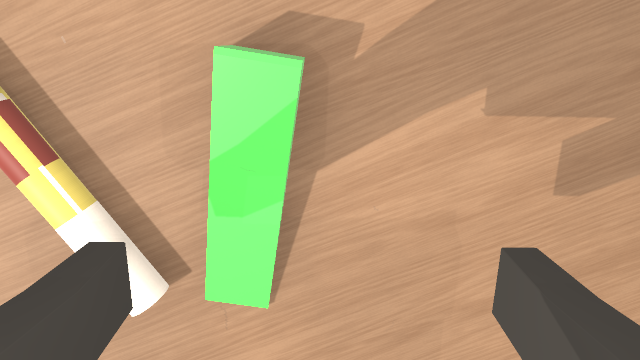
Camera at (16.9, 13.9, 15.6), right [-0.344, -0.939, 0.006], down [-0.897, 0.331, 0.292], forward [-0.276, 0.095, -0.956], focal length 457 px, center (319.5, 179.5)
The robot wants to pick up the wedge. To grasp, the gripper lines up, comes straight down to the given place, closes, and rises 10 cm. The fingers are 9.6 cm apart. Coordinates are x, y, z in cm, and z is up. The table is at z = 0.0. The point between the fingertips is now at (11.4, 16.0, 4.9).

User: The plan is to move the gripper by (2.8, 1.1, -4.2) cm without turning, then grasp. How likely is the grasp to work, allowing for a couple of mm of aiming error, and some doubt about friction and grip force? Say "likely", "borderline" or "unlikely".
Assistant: likely
